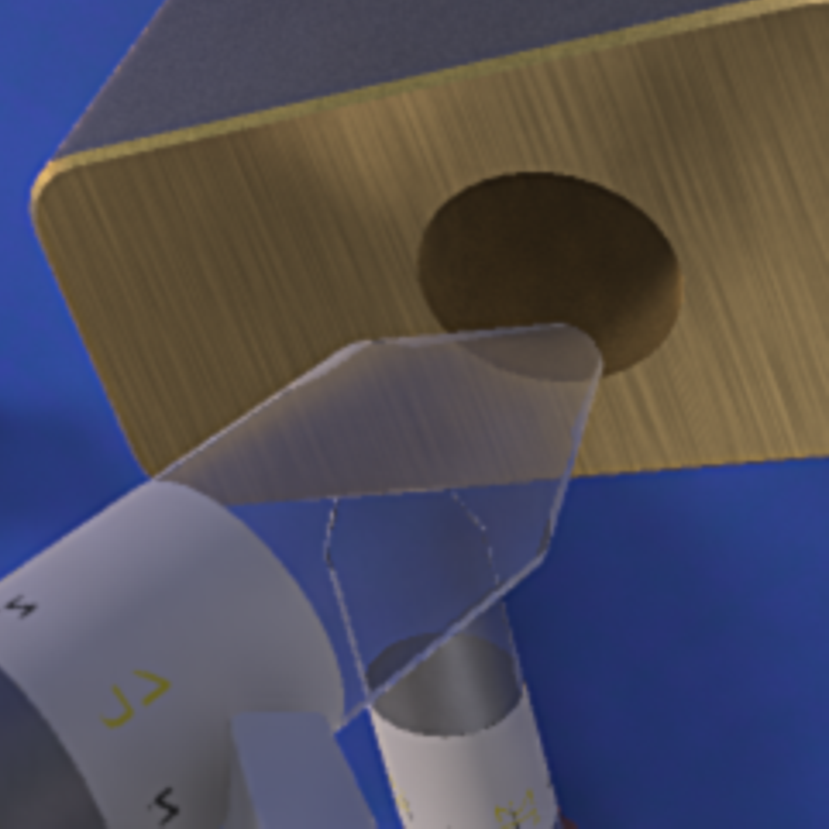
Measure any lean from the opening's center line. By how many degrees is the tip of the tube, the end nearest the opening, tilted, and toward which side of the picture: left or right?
30° to the right
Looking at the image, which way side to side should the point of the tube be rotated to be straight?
Left
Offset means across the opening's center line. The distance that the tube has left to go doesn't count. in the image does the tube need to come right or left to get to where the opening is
left
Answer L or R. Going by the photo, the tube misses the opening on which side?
R
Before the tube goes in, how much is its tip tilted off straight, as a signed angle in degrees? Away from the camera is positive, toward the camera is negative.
-8°
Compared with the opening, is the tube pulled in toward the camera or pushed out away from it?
Pushed out
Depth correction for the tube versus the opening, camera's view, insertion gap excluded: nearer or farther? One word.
nearer
